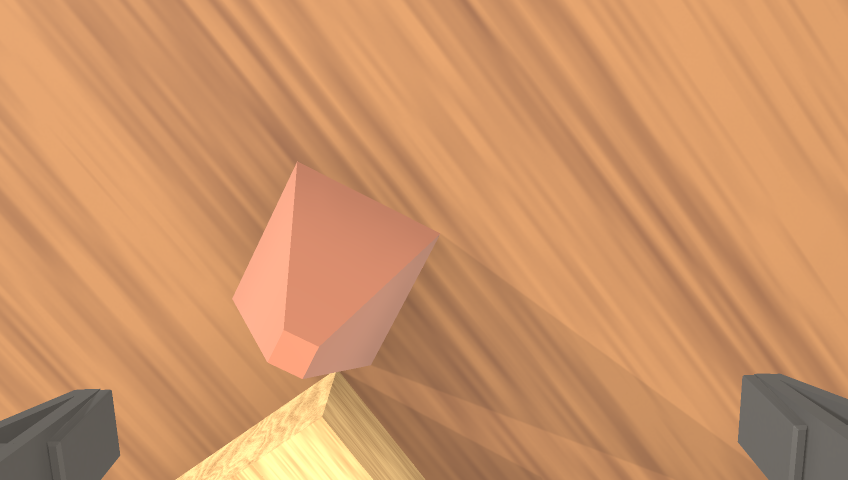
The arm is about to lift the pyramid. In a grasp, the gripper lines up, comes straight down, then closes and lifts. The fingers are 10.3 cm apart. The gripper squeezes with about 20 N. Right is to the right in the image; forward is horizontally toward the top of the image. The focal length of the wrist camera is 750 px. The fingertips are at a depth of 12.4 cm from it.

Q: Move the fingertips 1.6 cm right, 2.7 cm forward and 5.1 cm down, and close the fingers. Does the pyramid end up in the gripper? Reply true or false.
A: false

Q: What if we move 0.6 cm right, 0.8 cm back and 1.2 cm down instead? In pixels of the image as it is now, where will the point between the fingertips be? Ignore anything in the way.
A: [458, 423]

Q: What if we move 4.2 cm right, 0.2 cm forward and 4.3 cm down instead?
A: [619, 317]

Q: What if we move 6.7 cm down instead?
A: [427, 295]

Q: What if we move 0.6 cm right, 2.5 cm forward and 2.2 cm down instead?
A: [456, 238]
